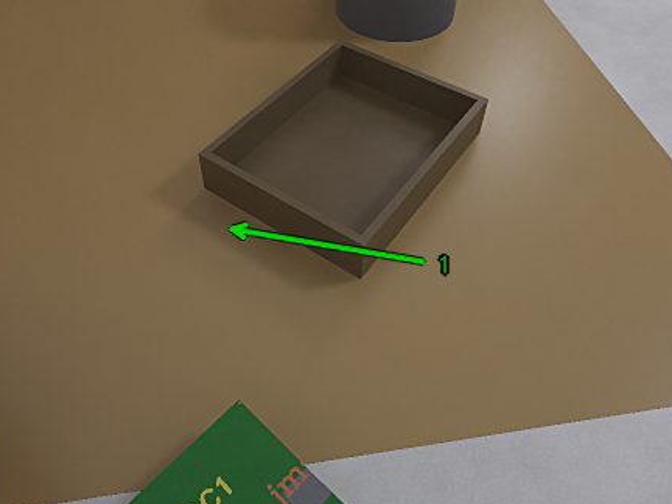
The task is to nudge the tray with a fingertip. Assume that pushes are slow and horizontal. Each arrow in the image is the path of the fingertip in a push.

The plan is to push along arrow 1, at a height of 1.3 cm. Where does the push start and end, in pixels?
From (422, 261) to (232, 229)

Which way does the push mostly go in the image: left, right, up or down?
left

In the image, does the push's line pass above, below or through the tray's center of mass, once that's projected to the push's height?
Below it

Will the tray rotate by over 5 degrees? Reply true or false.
true
